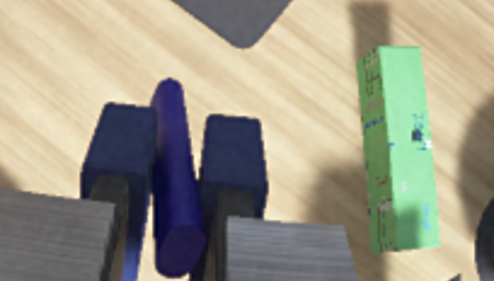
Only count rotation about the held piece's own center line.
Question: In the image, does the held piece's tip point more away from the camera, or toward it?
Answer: Away

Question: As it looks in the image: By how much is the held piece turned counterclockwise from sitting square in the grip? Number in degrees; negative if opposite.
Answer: -15.2

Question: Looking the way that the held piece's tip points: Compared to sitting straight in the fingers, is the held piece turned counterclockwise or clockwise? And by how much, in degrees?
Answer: 15.2° clockwise

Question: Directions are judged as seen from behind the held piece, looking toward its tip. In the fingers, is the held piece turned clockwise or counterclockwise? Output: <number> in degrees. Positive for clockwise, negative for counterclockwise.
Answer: 15.2

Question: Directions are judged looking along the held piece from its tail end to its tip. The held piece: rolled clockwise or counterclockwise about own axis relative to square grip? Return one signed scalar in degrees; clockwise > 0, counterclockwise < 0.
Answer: 15.2
